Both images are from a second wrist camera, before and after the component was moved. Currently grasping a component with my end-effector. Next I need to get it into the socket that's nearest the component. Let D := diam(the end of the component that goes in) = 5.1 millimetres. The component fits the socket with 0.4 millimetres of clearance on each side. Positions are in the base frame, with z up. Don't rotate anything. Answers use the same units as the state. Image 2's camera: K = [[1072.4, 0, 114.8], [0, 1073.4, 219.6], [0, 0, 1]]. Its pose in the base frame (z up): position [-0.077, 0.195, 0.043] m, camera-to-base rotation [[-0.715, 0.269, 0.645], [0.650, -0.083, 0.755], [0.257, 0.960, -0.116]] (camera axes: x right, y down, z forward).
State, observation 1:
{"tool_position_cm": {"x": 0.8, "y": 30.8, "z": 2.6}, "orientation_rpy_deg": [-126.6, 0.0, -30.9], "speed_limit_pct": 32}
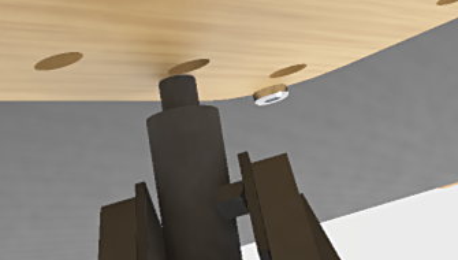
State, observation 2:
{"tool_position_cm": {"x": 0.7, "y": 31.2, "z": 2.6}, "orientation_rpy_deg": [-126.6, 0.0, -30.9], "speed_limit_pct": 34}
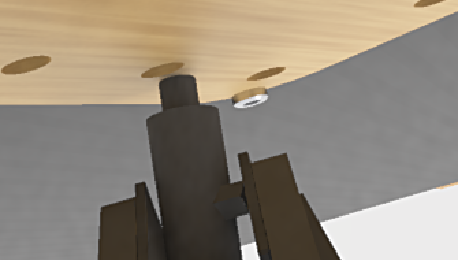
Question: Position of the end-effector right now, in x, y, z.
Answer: {"x": 0.7, "y": 31.2, "z": 2.6}

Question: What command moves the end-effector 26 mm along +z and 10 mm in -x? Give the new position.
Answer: {"x": -0.3, "y": 31.2, "z": 5.2}

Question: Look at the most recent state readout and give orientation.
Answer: [-126.6, 0.0, -30.9]
